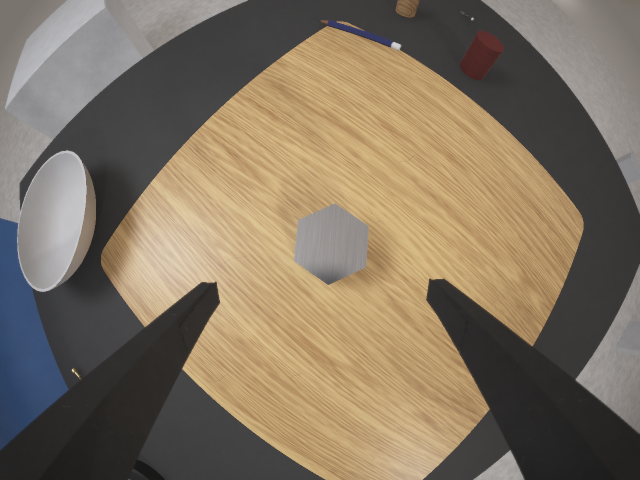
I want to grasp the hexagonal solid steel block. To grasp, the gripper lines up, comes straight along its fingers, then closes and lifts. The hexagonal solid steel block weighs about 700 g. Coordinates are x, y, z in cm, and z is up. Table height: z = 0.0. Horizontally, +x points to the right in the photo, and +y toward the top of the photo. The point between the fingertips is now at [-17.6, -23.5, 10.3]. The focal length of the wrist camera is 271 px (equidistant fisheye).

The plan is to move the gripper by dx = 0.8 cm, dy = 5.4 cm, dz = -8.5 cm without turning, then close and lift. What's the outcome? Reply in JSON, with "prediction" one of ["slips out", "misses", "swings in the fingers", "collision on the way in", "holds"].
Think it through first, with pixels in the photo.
Open fingertips: [269, 222] and [394, 220]
Their height above the table: 1.8 cm
Way in: clear.
The fingers overlap it by 2.4 cm from their tips.
Width at the pads: 5.2 cm
Once gripped, the pads press on it head-on.
Weight: about 700 g
Center of mass: [331, 246]
The pads can hold that.
Answer: {"prediction": "holds"}
